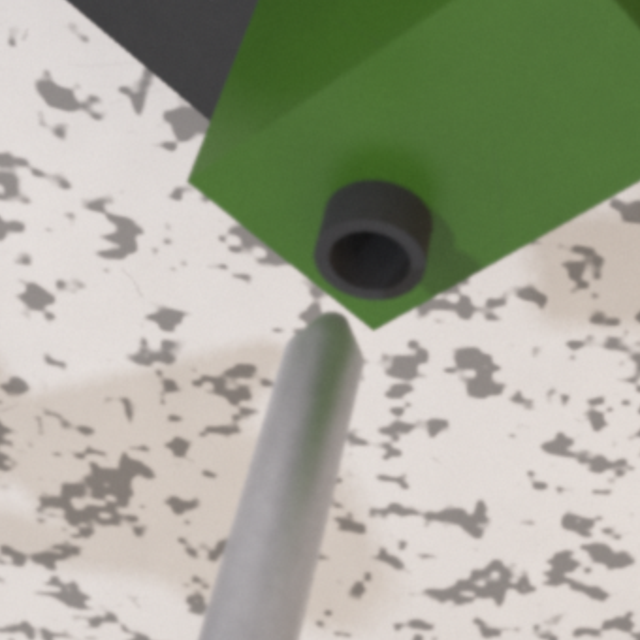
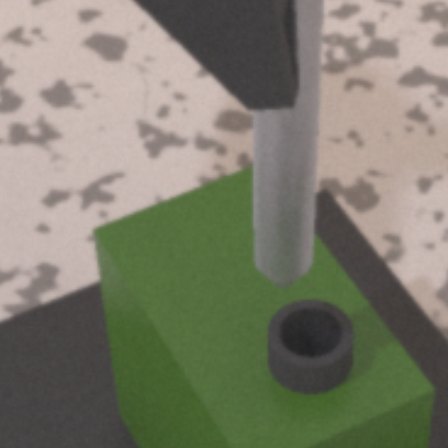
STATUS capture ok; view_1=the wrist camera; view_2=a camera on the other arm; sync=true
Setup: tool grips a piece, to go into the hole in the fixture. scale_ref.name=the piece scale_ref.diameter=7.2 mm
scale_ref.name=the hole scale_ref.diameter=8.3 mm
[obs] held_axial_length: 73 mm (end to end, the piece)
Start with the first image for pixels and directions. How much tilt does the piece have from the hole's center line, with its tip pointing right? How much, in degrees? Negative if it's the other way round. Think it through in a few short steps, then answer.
Tip at [333, 321]
30 mm back along its center line: [254, 619]
If it were straight, that would be at [264, 615]
The difference has a component of 9.2 px left
At about 13.54 px/mm, that's 9.2 / 13.54 = 0.7 mm
Its tail end leans asin(0.7 / 30) = 1° that way, so its tip points right
Answer: +1

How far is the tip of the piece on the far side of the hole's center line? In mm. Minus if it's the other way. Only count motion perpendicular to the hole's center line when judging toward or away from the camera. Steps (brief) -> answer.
The first image: tip at [333, 321], hole at [369, 261]
The second image: tip at [282, 279], hole at [310, 332]
Let g be the gap along the axis, d the offset away from the first image's camera, and s the offset to the right in the first image
s ≈ -2.1 mm
In the first image it looks 6.0 mm out along the axis: 0.71 g + 0.71 d + 0.01 s = 6.0
In the second image it looks 6.5 mm out along the axis: 0.62 g - 0.3 d + 0.72 s = 6.5
Solving: g = 11.5 mm, d = -3.0 mm
Answer: -3.0

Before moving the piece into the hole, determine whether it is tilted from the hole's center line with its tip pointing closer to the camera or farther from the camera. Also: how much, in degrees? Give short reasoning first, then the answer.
Tip at [333, 321]
30 mm back along its center line: [254, 619]
If it were straight, that would be at [264, 615]
The difference has a component of 6.2 px farther from the camera
At about 7.16 px/mm, that's 6.2 / 7.16 = 0.9 mm
Its tail end leans asin(0.9 / 30) = 2° that way, so its tip points closer to the camera
Answer: 2° closer

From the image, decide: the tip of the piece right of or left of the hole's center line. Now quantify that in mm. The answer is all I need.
2.1 mm left
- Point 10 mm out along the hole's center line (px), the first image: [354, 334]
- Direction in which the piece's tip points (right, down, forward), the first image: [0.05, -0.65, 0.76]
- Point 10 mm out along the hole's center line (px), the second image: [311, 282]
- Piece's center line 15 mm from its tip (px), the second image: [284, 199]
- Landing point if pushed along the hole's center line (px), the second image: [283, 336]
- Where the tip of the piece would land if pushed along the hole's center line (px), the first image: [353, 236]
